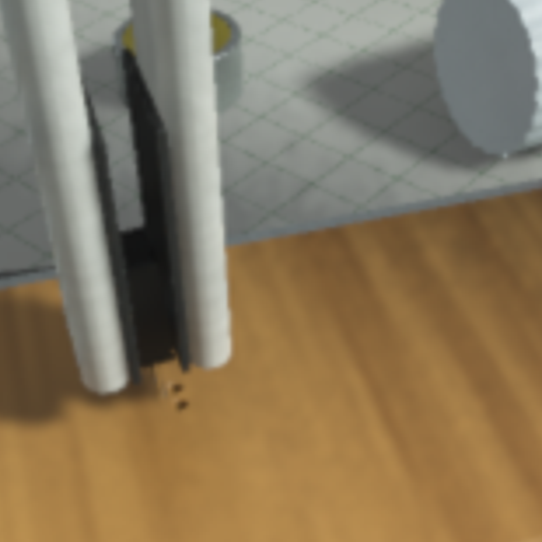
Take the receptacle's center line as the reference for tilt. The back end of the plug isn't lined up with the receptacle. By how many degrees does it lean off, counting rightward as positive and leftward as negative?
-3°
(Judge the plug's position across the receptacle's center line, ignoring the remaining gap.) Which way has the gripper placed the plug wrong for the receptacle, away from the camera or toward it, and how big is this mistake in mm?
Away from the camera, 1.5 mm.
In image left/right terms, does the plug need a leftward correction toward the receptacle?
No
